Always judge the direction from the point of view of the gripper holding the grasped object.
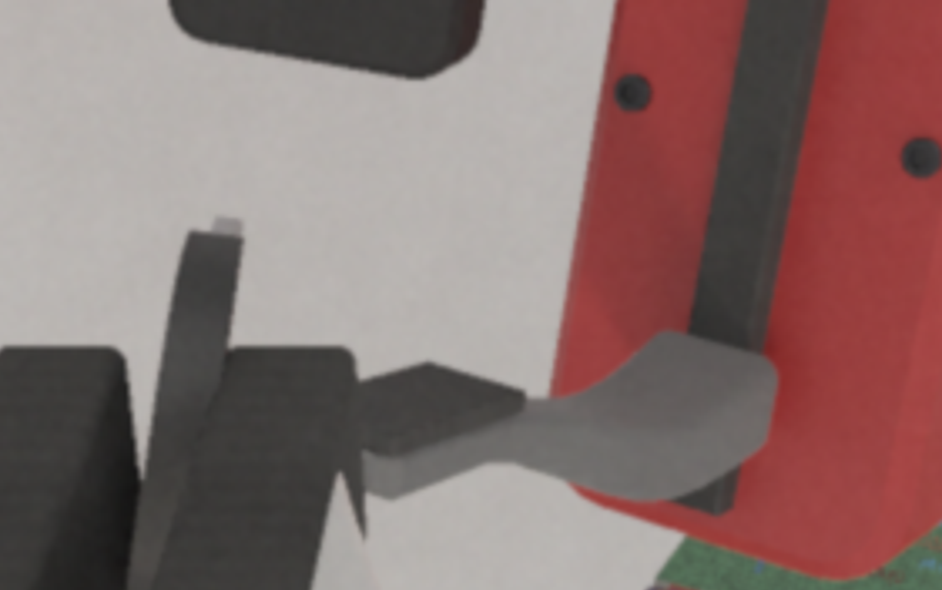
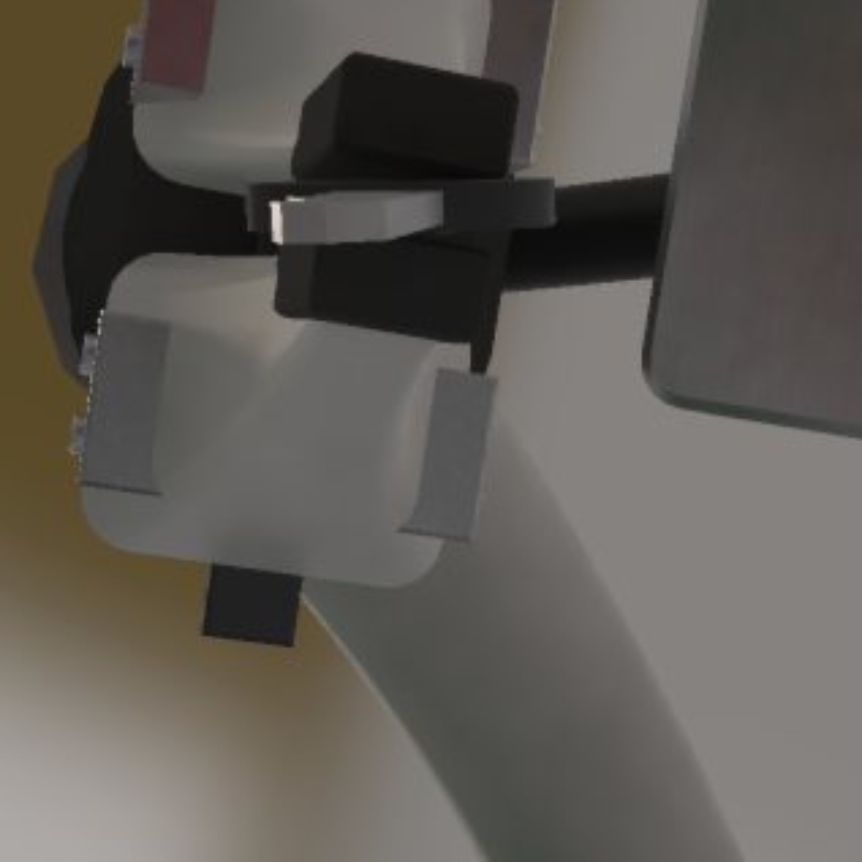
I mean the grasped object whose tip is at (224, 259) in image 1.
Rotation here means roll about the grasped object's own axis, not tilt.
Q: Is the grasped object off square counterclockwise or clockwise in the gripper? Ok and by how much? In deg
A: clockwise, 10°
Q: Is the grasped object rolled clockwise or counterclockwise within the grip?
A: clockwise
